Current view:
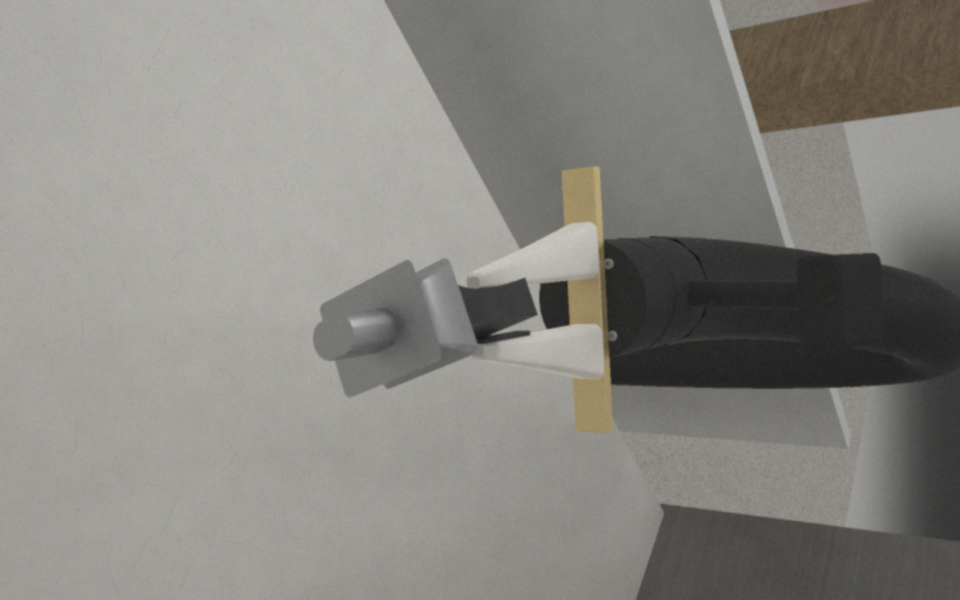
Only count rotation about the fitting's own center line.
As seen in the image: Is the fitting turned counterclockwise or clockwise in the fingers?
counterclockwise
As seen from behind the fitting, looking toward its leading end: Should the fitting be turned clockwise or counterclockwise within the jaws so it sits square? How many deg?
counterclockwise, 19°
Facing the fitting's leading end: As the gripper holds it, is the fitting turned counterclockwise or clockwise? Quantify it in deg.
counterclockwise, 19°
